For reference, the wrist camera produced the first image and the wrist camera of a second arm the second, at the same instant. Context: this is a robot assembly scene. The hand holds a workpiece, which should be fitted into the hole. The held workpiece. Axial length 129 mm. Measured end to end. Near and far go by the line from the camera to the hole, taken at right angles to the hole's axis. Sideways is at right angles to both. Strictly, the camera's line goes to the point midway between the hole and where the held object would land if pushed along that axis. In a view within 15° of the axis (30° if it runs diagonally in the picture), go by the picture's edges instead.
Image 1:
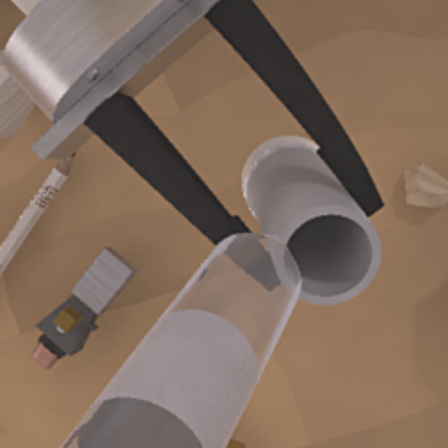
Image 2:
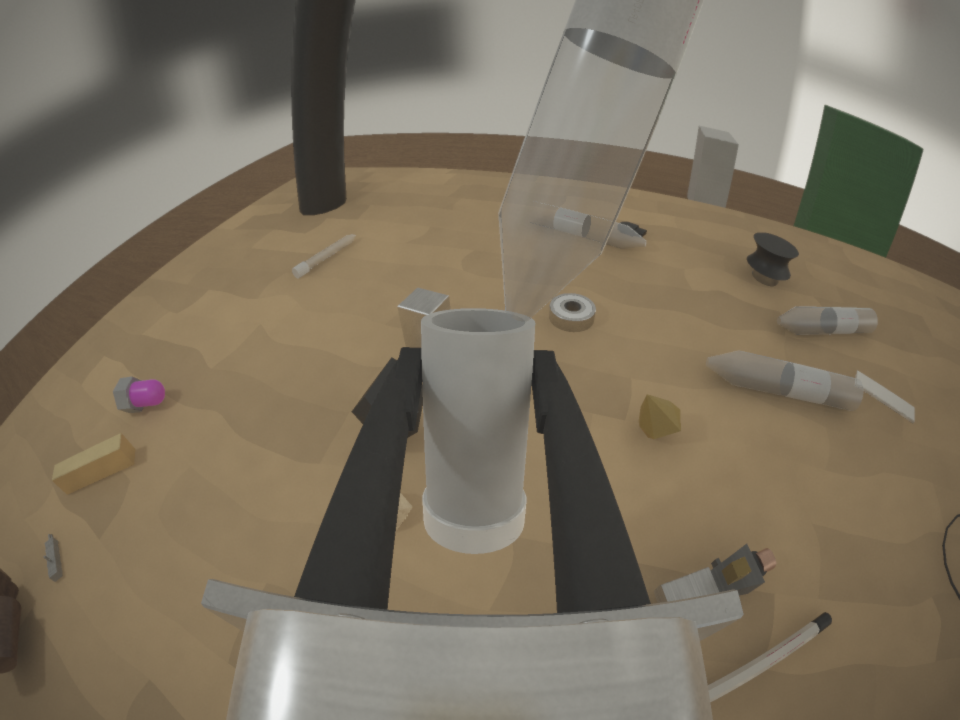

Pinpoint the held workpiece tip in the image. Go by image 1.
(273, 246)
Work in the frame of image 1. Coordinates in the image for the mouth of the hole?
(328, 256)
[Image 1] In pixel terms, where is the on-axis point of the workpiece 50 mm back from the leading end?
(221, 330)
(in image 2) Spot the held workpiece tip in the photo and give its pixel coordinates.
(517, 314)
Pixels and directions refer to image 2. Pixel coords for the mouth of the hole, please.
(478, 320)
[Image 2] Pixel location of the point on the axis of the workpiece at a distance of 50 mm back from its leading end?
(596, 113)
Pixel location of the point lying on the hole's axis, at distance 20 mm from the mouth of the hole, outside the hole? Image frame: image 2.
(479, 247)
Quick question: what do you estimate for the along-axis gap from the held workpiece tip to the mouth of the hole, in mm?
5 mm
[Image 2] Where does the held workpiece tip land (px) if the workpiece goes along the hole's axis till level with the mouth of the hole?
(516, 335)
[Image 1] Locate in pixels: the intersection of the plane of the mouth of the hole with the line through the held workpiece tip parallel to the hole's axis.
(271, 239)
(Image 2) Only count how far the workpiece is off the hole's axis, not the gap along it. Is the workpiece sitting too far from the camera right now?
No
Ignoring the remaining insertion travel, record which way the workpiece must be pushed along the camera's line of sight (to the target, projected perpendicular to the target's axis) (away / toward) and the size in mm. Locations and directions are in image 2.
Away, 15 mm
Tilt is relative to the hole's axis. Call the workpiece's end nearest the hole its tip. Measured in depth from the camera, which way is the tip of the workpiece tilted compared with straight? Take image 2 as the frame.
Away from the camera
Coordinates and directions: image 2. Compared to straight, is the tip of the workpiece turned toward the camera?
No
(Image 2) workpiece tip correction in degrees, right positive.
17
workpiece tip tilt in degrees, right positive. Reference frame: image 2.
-17
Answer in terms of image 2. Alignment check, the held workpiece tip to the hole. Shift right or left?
left
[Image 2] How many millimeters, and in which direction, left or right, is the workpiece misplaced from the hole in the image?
10 mm, right
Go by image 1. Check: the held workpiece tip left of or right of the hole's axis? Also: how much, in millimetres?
left, 13 mm
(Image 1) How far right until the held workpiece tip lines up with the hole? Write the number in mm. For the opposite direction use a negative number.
13
